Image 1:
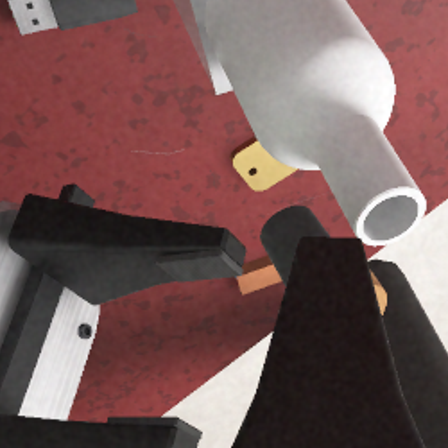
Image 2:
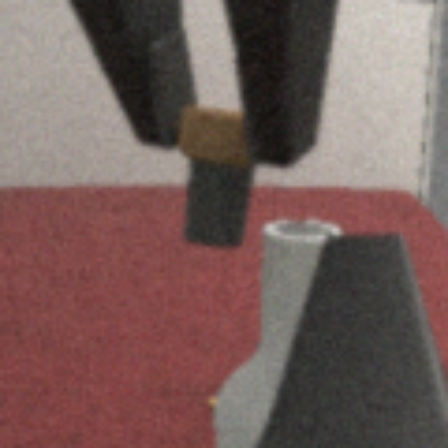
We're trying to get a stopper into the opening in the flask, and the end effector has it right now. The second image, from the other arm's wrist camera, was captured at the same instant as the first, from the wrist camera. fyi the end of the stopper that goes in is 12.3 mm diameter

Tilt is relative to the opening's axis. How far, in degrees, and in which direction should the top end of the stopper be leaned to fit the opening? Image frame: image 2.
6° to the left

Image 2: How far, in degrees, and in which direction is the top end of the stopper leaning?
6° to the right

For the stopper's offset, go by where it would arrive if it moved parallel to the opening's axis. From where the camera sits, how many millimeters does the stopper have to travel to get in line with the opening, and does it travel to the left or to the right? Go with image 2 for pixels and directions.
17.5 mm, to the right

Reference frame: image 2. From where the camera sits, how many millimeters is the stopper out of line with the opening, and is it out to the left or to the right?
17.5 mm, to the left

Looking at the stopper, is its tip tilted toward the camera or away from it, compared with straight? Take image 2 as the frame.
toward

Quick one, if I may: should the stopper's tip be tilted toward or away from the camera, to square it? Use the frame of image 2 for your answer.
Away

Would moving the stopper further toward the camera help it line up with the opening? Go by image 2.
No

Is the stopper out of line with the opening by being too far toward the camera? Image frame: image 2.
Yes

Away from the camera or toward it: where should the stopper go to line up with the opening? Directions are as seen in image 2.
Away from it
